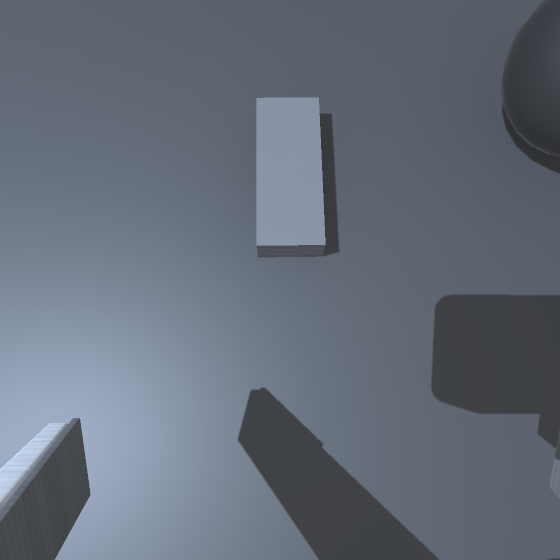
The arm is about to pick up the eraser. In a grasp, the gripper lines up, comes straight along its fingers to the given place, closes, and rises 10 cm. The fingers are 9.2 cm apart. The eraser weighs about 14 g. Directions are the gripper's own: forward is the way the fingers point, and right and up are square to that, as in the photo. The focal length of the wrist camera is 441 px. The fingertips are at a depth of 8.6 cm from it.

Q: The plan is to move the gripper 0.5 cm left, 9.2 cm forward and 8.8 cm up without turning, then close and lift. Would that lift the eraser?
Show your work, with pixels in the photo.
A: Open fingertips: [149, 65] and [414, 64]
Their height above the table: 2.7 cm
Way in: clear.
Between the pads: nothing. They close 2.0 cm to the side of it.
Answer: No

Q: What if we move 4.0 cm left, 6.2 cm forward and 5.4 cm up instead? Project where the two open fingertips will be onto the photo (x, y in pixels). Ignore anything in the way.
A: [14, 167] and [322, 164]

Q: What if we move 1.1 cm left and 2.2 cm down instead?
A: [47, 548] and [488, 540]
